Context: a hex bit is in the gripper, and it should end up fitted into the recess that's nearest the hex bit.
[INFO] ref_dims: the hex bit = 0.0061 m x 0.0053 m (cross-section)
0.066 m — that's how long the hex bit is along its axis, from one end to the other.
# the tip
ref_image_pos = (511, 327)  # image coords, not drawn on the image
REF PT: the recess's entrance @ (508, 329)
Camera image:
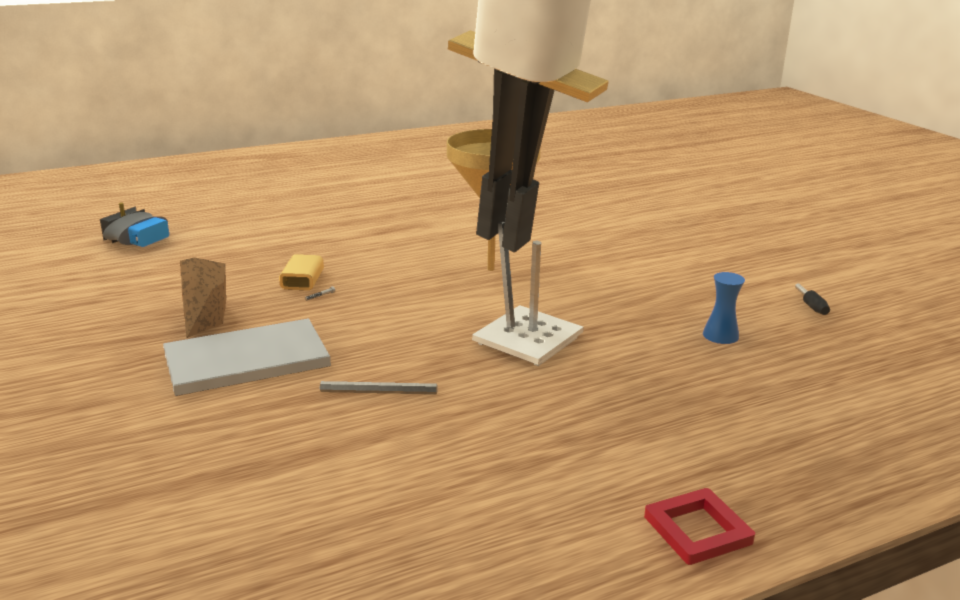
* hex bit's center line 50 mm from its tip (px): (504, 248)
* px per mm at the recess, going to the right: 1.6
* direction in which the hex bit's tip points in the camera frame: [0.09, 0.98, 0.17]
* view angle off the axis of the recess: 62 deg
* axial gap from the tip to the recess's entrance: 0.9 mm
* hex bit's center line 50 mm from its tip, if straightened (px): (513, 253)
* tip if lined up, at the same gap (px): (508, 328)
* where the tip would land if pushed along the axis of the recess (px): (511, 328)
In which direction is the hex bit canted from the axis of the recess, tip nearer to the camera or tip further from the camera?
nearer
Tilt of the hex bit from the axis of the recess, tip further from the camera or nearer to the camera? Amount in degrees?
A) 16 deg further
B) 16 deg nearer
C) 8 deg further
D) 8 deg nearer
B
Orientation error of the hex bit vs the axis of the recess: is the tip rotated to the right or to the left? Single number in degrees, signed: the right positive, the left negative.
+7
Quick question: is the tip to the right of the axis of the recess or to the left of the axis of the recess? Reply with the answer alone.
right
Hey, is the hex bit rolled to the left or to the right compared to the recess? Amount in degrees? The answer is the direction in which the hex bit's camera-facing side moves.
Unclear from this view: probably between 34 deg left and 14 deg right. A closer look or another angle would help.
